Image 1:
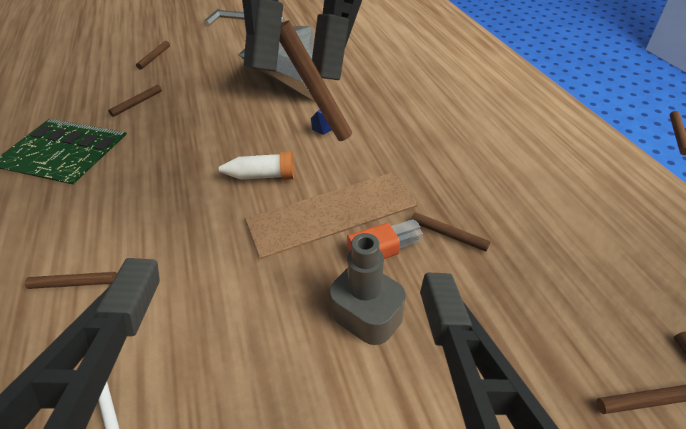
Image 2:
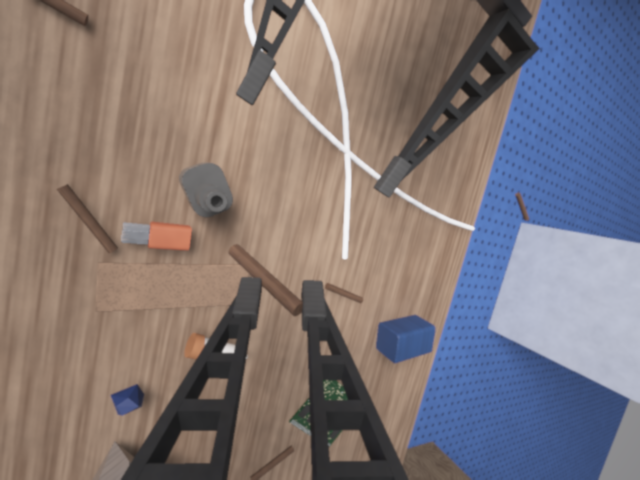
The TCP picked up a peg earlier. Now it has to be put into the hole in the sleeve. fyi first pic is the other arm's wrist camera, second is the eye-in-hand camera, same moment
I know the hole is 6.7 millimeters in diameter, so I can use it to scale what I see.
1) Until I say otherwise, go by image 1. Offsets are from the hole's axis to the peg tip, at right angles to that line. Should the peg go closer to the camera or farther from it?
Closer
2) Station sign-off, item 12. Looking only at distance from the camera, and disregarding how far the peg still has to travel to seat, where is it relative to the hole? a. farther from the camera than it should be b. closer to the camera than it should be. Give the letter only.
a
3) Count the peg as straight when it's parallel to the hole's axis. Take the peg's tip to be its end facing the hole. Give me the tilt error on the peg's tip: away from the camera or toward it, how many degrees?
Toward the camera, 7°
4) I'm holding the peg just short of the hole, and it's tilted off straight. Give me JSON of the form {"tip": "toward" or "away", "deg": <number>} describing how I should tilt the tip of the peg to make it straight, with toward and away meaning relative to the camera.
{"tip": "away", "deg": 7}
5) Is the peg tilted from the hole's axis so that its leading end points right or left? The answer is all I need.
right
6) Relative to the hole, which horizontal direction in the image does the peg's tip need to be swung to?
Left
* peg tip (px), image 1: (345,135)
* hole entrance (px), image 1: (365,242)
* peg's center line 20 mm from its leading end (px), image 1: (319,91)
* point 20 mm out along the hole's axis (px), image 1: (365,209)
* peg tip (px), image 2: (234,250)
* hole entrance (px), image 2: (217,201)
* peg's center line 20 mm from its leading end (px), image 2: (260,273)
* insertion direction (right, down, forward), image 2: [-0.48, -0.23, 0.85]
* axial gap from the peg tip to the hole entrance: 45 mm
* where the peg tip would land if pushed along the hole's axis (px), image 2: (215,230)
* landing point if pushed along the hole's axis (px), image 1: (348,217)
